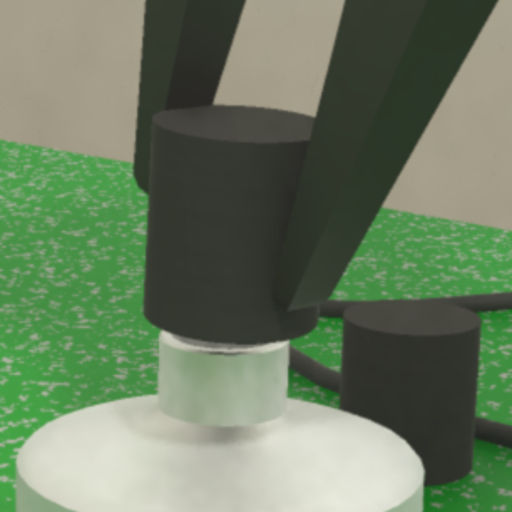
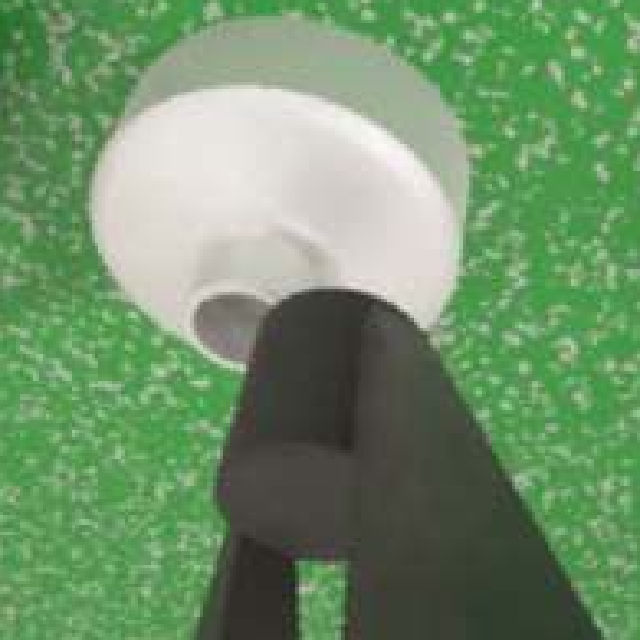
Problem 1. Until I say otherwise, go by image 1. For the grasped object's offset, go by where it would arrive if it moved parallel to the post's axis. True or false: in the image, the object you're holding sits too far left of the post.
False
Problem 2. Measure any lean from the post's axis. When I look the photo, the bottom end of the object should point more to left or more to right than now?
right
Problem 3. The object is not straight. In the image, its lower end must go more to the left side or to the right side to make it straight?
right
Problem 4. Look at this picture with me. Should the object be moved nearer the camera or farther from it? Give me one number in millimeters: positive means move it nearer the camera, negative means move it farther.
-16.2 mm
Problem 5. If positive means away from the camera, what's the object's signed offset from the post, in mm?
-16.2 mm
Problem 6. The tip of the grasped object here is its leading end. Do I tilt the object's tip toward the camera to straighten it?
Yes.
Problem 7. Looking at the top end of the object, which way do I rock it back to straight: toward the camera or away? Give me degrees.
Away from the camera, 2°
